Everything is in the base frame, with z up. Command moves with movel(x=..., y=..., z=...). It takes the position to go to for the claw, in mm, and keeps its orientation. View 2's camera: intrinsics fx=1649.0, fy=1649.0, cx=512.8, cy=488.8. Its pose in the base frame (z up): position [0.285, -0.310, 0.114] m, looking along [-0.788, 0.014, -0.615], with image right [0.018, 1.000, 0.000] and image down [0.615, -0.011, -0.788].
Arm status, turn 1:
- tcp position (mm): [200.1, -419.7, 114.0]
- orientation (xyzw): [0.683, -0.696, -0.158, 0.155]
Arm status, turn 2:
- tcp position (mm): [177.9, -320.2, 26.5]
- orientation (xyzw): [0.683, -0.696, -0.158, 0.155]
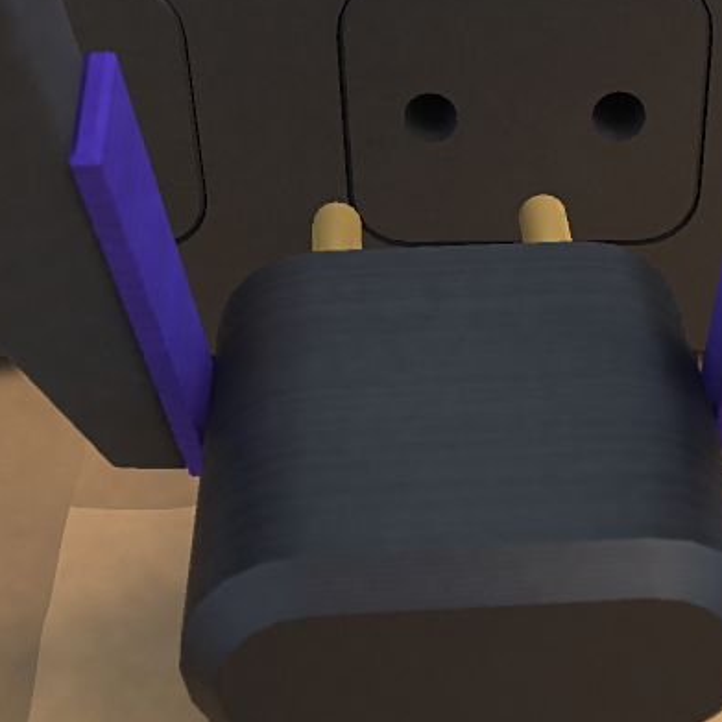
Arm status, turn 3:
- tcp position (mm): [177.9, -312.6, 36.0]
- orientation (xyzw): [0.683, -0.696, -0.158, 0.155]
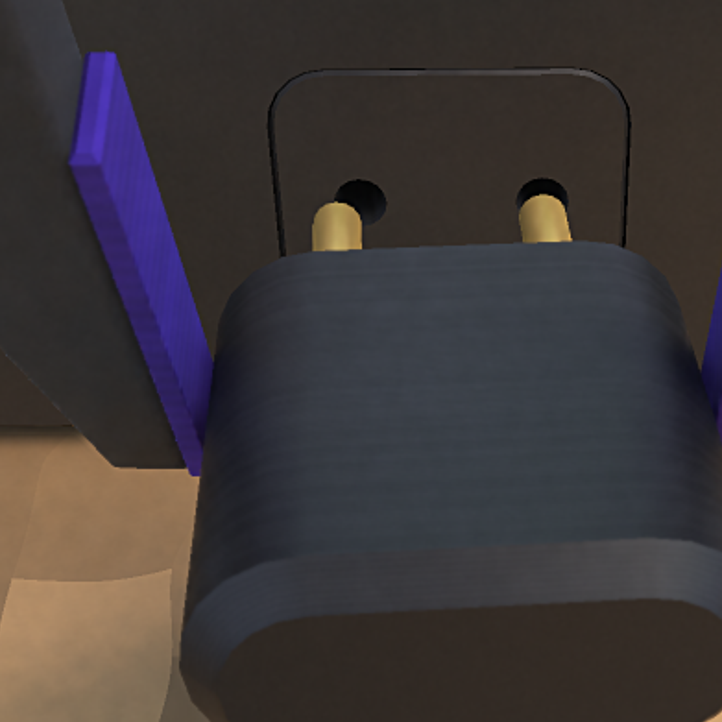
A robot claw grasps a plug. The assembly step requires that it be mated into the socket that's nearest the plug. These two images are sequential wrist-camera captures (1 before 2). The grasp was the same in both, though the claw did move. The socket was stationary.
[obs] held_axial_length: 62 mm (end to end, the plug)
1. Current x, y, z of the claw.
[177.9, -312.6, 36.0]
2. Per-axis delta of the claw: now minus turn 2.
[0.0, 7.6, 9.5]
